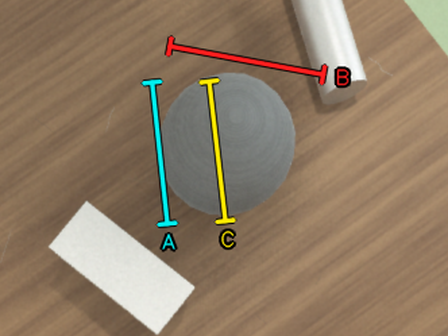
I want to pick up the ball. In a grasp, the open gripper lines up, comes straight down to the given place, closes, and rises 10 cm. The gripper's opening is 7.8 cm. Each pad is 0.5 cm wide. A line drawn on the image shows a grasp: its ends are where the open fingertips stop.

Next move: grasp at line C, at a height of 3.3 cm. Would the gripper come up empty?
No.
